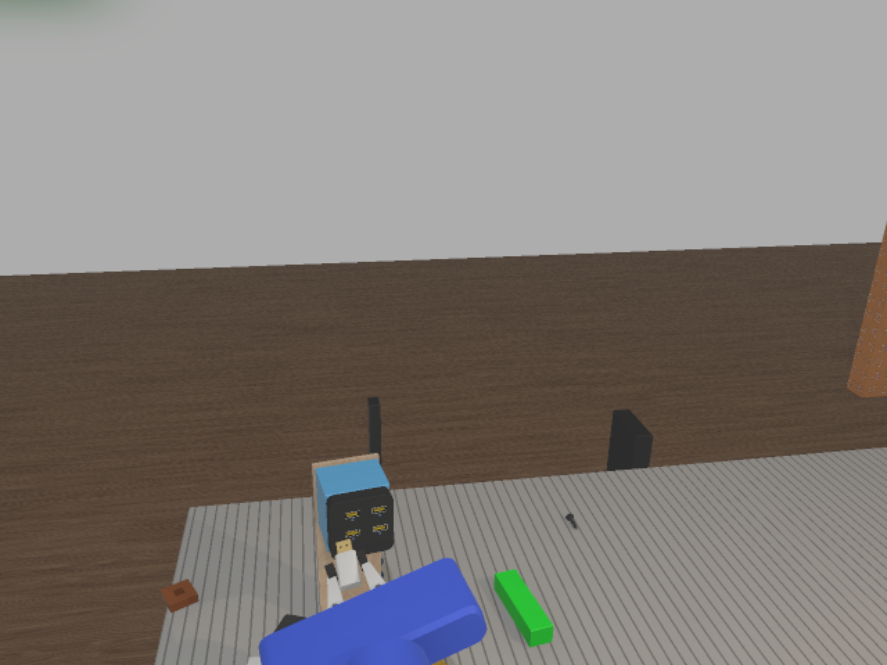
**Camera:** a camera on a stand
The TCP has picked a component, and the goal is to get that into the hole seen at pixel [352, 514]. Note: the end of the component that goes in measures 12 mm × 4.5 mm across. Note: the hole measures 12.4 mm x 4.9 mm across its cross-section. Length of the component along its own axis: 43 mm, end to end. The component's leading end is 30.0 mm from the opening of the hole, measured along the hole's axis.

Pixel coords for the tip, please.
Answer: (343, 542)
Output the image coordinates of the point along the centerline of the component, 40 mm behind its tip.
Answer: (350, 583)
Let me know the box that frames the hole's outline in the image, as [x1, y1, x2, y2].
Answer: [345, 511, 359, 518]
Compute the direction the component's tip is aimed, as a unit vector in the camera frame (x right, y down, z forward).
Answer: [-0.22, -0.62, 0.76]
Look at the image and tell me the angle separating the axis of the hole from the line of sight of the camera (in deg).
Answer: 37°
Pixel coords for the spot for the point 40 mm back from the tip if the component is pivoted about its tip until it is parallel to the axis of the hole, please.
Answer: (354, 572)
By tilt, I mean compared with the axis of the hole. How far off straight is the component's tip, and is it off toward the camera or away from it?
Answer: 15°, toward the camera
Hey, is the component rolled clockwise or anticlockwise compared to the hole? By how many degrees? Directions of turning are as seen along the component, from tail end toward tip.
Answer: Hard to tell from this view: probably between 6° anticlockwise and 35° anticlockwise. A closer look or another angle would help.
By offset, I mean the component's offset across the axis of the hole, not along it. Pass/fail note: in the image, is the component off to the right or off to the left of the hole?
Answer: Off to the left
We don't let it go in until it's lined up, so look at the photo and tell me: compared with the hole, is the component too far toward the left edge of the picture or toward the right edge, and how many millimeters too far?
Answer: Toward the left edge, 15 mm
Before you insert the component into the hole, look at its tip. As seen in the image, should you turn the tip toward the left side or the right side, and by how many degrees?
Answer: The left side, 9 degrees
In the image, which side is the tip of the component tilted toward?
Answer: Right
